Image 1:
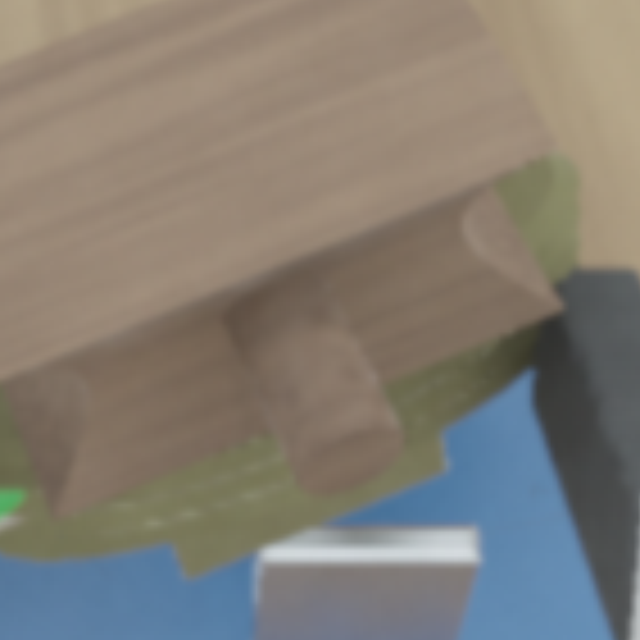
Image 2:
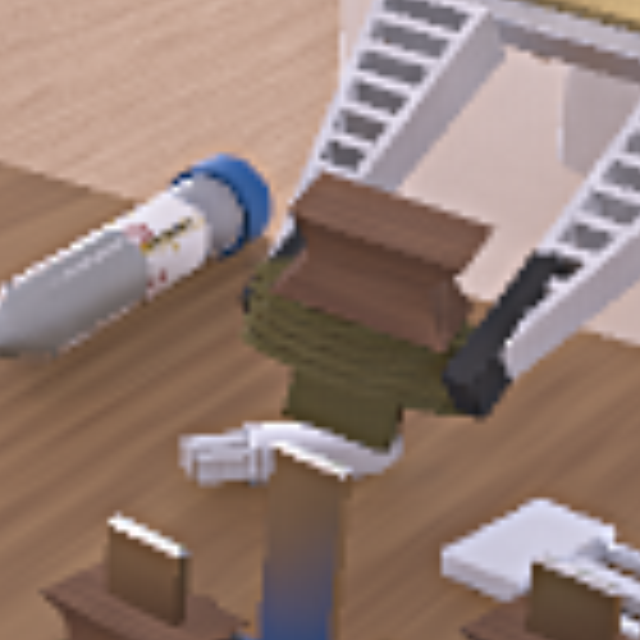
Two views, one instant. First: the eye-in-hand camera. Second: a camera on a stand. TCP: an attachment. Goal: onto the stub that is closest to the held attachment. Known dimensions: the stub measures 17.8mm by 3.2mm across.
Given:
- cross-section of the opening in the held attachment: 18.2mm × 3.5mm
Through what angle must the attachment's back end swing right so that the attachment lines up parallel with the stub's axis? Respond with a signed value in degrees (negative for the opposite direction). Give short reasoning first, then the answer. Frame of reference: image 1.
Bottom at x=300, y=489
30 mm back along its center line: x=249, y=284
If it were straight, that would be at x=323, y=280
The difference has a component of 73.1 px left
At about 15.13 px/mm, that's 73.1 / 15.13 = 4.8 mm
Its back end leans asin(4.8 / 30) = 9° that way, so its bottom points right
Final answer: 9
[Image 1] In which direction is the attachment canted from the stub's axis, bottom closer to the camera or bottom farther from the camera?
Farther
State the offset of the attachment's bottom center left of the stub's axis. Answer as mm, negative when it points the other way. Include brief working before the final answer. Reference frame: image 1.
Bottom at x=300, y=489, stub at x=370, y=538
Gap along the axis ≈ 8.4 mm
Pushed straight on, it lands at x=295, y=536
Its miss has a component of 74.5 px left
Scale that way ≈ 12.33 px/mm
Offset = 74.5 / 12.33 = 6.0 mm
Final answer: 6.0
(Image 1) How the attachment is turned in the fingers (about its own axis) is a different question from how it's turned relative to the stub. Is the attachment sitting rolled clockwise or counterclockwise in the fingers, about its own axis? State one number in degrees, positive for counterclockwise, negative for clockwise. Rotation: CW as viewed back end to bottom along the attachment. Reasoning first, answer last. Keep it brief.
Across its bottom, its midline runs from x=170, y=543 to x=429, y=434
Square in the fingers, that would run from x=161, y=499 to x=442, y=478
So it's rolled about 20° counterclockwise
Final answer: 20
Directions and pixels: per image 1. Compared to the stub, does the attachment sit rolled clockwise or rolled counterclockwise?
Counterclockwise
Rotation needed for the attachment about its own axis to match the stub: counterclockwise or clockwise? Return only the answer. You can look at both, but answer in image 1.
Clockwise
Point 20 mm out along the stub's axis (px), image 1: x=391, y=419
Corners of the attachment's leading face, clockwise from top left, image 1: x=154, y=504, x=410, y=397, x=449, y=473, x=187, y=583
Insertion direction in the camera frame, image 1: [0.00, 0.55, 0.83]
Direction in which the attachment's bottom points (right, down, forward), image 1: [0.16, 0.54, 0.82]
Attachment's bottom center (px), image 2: x=339, y=428
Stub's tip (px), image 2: x=312, y=455
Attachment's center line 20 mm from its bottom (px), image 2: x=360, y=342
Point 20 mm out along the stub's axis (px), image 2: x=319, y=364
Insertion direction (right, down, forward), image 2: [-0.01, 0.92, 0.39]
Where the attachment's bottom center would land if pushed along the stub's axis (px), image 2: x=336, y=466
